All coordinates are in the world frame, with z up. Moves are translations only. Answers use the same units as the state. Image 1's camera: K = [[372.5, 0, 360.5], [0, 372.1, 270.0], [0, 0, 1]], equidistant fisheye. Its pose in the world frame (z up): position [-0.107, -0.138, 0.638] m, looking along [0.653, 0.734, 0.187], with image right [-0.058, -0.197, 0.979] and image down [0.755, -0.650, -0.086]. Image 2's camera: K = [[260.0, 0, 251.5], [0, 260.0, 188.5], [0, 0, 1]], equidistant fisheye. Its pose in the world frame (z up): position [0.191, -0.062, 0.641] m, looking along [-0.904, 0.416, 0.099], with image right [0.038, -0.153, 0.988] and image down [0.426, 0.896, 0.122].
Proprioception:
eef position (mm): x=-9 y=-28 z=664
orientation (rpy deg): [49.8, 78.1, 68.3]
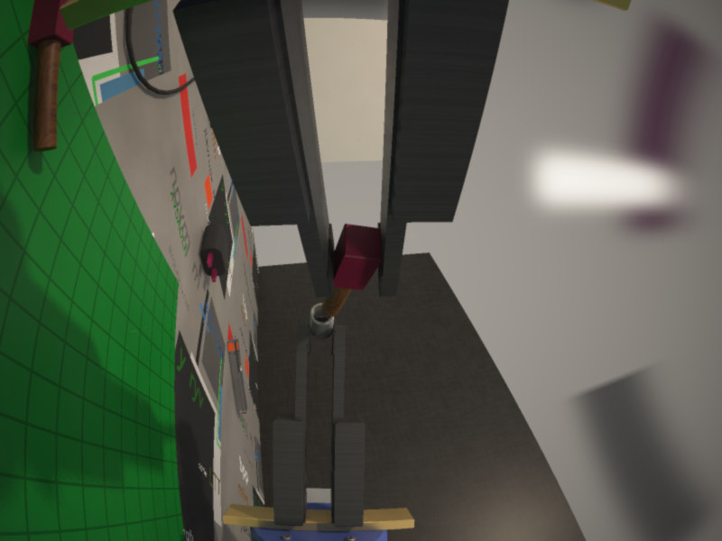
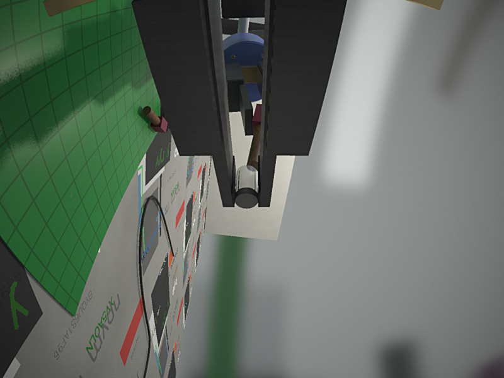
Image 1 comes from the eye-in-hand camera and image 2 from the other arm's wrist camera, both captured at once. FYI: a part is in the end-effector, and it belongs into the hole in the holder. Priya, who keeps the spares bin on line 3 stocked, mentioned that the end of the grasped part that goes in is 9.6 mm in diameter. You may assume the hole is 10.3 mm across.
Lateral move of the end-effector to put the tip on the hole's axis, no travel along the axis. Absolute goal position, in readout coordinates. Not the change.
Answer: x=-9 y=-28 z=660
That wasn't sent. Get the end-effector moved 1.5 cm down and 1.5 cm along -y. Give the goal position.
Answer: x=-9 y=-43 z=649
